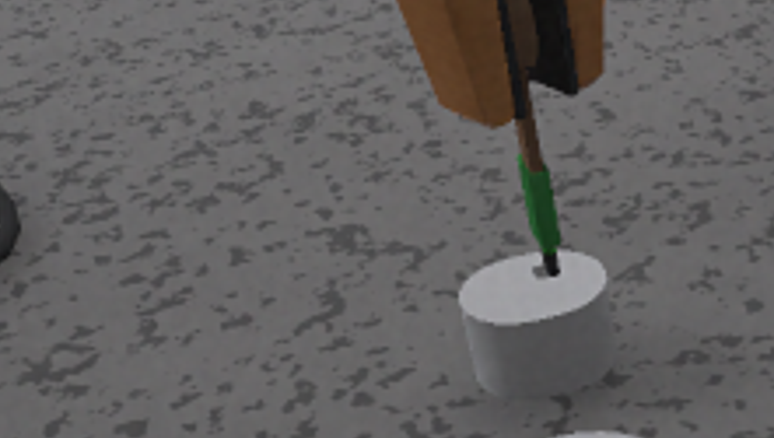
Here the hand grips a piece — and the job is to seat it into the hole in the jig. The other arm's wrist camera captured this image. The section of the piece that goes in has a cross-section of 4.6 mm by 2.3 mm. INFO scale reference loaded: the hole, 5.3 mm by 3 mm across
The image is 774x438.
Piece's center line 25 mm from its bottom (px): (528, 143)
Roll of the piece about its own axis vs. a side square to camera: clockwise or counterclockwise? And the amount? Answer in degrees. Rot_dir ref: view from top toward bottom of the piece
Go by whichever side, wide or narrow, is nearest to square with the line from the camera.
Unclear from this view: somewhere between 1 degree counterclockwise and 63 degrees counterclockwise. I'd look again from closer, or from another side.
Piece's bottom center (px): (552, 270)
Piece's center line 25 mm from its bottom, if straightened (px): (529, 143)
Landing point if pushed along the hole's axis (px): (561, 324)
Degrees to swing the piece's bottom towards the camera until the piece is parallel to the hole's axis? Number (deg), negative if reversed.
0
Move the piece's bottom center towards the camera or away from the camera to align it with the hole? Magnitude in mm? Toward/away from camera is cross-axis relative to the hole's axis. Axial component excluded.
Away, 20 mm
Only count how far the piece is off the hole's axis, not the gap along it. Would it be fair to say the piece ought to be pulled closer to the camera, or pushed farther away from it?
pushed
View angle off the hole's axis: 60 degrees
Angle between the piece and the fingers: 0 degrees
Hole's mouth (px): (541, 272)
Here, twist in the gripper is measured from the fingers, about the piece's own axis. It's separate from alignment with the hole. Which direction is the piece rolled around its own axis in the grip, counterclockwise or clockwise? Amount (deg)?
Unclear from this view: probably between 39 degrees clockwise and 23 degrees counterclockwise. I'd look again from closer, or from another side.
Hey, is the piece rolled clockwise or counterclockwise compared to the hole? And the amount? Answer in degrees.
Can't tell exactly from this view: probably between 6 degrees clockwise and 56 degrees counterclockwise. I'd look again from closer, or from another side.
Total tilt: 0 degrees
